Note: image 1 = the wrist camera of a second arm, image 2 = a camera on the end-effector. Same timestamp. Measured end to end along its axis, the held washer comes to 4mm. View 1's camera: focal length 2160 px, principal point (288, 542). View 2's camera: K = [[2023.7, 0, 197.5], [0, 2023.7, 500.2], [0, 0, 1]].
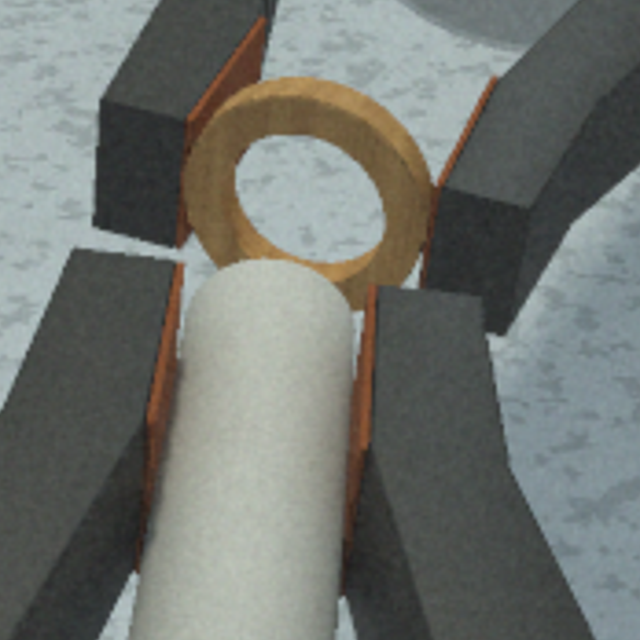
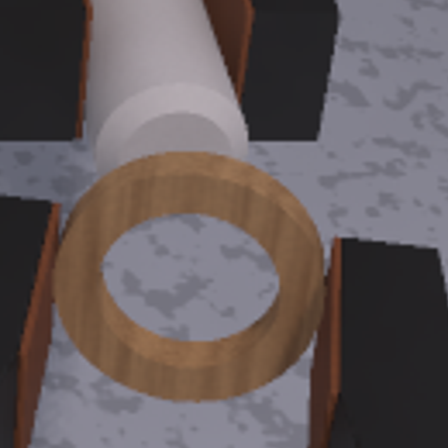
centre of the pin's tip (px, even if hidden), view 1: (271, 320)
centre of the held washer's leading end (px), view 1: (301, 210)
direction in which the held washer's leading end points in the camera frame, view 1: [-0.30, 0.61, -0.74]
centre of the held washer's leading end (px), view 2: (191, 267)
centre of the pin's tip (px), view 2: (175, 162)
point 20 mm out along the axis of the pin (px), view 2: (211, 284)
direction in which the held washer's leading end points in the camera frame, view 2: [0.06, -0.63, 0.77]
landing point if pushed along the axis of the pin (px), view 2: (159, 154)
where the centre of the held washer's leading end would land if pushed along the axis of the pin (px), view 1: (290, 314)
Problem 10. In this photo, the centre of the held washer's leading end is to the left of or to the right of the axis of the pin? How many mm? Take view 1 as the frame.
right, 1.7 mm
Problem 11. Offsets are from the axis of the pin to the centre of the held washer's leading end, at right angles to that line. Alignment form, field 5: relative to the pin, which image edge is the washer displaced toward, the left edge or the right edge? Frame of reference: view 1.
Right edge
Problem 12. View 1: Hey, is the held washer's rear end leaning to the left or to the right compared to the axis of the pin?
right
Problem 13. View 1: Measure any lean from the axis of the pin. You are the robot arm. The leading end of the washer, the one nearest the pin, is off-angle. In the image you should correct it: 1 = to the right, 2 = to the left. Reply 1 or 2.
1
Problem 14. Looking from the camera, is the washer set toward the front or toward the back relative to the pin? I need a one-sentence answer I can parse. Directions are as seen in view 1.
It is set toward the front.
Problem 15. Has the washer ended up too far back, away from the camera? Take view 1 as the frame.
No
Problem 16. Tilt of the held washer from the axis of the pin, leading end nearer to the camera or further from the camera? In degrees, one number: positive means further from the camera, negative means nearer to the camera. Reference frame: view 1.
2.2
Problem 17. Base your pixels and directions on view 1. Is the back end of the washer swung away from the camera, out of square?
No
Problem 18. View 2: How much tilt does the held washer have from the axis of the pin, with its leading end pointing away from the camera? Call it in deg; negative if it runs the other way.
6.9
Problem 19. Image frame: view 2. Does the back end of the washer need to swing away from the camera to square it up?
Yes
